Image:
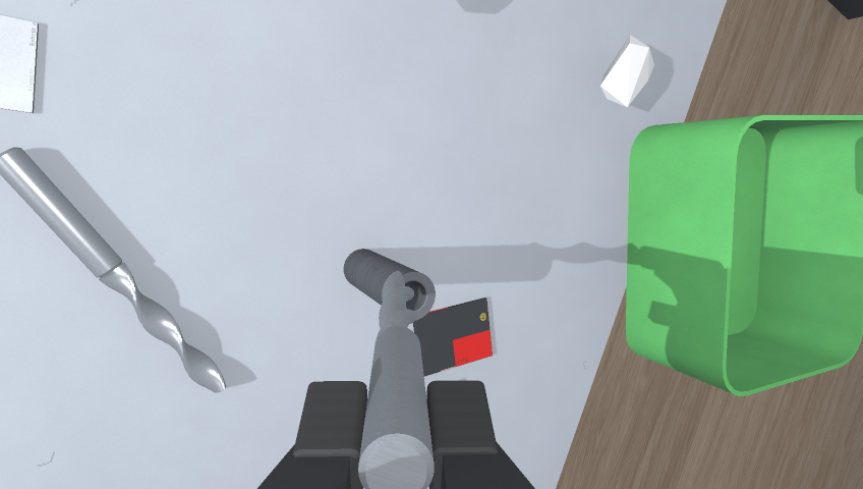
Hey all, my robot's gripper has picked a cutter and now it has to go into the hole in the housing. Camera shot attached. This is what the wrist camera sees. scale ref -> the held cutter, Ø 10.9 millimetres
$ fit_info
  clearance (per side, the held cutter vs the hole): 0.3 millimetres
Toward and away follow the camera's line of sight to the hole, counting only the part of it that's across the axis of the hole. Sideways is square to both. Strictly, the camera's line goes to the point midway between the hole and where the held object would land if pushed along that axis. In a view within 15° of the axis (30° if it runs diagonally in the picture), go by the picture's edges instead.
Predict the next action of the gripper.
Tilt the cutter's rear end 11° up in the image and 17° away from the camera, pivoting on its leading end. Shift the cutter 1.0 mm down in the image and 8.5 mm away from the camera. Then push it straight in.
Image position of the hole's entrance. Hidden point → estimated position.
(412, 296)
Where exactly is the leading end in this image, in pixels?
(398, 285)
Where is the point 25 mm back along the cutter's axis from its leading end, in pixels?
(398, 303)
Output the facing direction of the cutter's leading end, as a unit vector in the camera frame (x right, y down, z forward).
[-0.06, -0.15, 0.99]
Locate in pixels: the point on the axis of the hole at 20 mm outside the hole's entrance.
(435, 309)
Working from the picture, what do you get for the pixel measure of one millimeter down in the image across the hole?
2.7
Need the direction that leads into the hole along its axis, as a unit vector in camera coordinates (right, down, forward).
[-0.41, -0.13, 0.90]
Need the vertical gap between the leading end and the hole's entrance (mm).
2.8
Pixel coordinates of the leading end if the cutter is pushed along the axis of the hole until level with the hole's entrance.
(395, 283)
